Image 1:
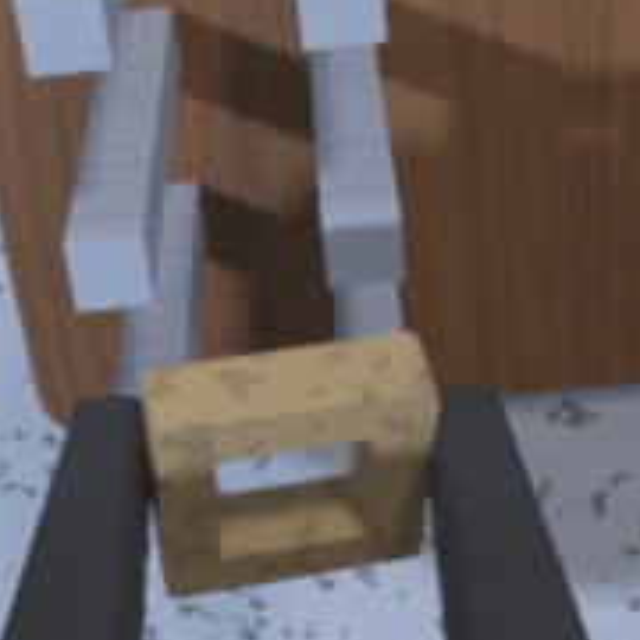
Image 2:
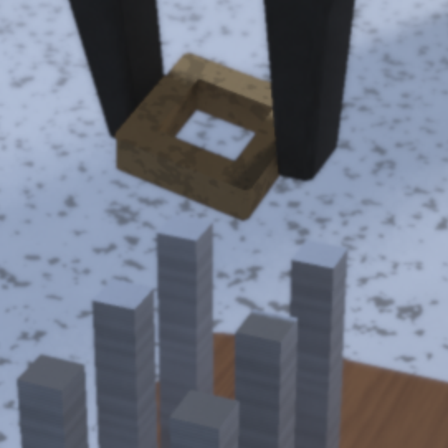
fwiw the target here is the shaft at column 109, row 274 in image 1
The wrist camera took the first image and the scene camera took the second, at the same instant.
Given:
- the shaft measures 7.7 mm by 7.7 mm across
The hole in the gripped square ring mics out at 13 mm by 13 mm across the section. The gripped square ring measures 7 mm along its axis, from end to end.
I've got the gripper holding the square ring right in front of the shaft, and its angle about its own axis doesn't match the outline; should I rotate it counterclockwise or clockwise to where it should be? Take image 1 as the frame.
Rotate it 5° counterclockwise.
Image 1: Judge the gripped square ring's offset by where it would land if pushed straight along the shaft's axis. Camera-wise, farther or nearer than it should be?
Nearer
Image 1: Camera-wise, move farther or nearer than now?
Farther
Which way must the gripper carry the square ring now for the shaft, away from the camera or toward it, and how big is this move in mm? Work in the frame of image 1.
Away from the camera, 2.4 mm.
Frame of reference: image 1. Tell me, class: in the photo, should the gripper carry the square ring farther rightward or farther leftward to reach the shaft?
It should carry it farther leftward.
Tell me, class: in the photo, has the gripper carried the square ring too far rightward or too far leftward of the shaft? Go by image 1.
It has carried it too far rightward.
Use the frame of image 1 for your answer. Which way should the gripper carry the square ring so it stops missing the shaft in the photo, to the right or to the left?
It should carry it to the left.
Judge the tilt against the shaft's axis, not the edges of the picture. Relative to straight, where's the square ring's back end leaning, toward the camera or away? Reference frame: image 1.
It's leaning away from the camera.
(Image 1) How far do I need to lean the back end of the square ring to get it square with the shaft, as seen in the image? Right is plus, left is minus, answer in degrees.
-12°
